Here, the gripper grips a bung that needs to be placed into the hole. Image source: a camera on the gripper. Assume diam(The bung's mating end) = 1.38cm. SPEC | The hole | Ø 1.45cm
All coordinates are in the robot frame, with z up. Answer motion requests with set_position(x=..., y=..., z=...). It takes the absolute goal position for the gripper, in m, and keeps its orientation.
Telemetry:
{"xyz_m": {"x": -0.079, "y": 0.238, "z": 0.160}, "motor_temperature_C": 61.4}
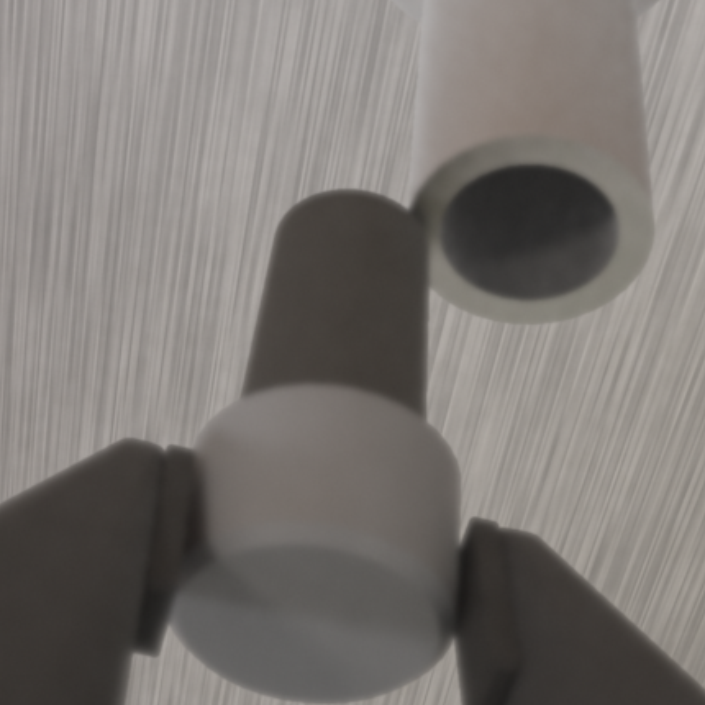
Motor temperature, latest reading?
61.4 C
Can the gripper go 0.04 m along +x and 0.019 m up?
set_position(x=-0.039, y=0.238, z=0.179)
